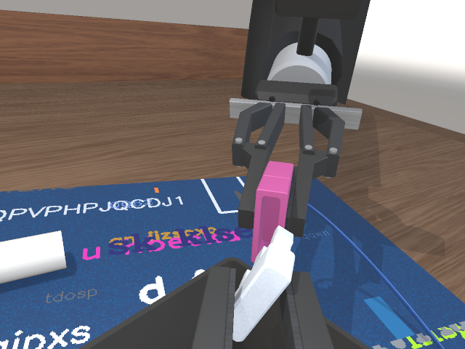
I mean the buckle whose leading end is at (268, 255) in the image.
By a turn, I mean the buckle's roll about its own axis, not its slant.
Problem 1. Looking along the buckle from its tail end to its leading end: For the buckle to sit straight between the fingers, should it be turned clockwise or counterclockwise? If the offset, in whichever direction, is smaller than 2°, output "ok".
counterclockwise
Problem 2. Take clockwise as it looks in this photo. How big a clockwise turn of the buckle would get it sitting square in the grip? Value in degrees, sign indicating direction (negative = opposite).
-25
